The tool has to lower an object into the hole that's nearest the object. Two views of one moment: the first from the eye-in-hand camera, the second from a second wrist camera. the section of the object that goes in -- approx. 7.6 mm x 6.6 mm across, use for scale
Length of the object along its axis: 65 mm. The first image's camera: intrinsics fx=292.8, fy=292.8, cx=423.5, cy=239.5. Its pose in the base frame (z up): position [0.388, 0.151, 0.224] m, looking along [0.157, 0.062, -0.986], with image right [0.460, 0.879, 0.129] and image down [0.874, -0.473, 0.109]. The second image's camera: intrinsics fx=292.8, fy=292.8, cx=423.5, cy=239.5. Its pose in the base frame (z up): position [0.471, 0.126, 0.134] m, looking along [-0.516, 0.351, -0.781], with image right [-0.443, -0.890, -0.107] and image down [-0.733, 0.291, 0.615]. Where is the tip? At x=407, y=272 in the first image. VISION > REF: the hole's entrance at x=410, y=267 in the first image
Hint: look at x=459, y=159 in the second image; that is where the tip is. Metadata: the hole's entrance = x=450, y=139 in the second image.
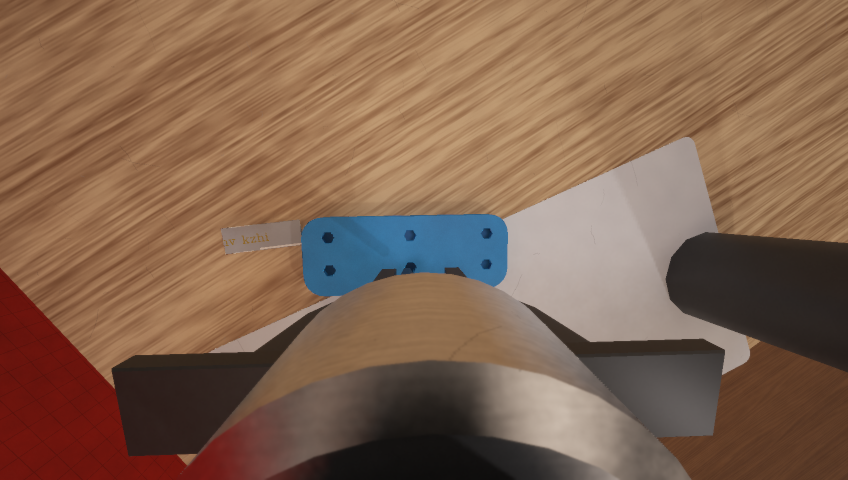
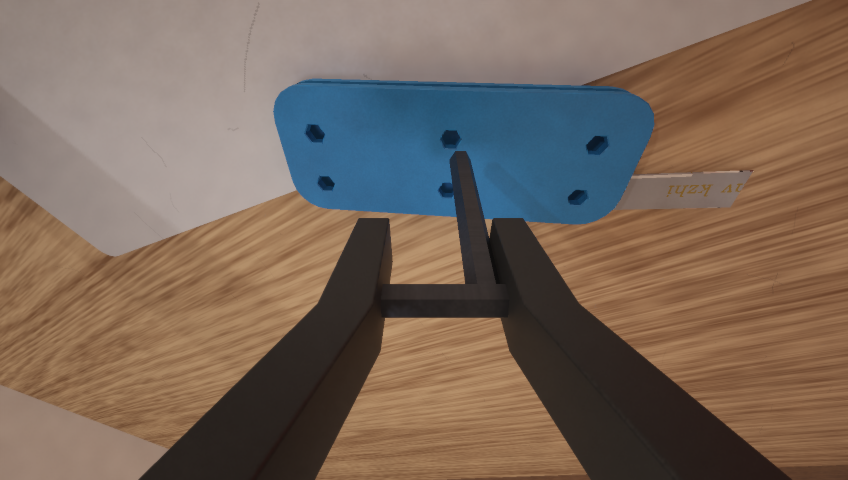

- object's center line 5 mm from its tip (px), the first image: x=406, y=273
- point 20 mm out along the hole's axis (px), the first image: x=413, y=273
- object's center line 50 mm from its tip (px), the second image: x=478, y=262
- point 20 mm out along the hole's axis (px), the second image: x=448, y=159
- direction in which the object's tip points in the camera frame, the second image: [0.00, -0.69, 0.73]
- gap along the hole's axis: 18.6 mm
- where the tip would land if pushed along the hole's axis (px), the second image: x=460, y=141
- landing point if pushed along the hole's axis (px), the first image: x=405, y=267
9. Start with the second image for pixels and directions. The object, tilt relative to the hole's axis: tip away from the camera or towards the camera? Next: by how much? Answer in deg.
towards, 5°
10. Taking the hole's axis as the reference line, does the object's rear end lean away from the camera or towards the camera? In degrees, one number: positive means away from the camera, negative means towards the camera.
5
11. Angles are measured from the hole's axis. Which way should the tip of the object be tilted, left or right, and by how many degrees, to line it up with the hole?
Right, 6 degrees
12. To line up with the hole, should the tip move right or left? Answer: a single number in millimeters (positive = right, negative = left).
-3.9
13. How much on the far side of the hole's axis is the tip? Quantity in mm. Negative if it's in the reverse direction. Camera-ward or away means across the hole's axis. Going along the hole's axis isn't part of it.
0.3
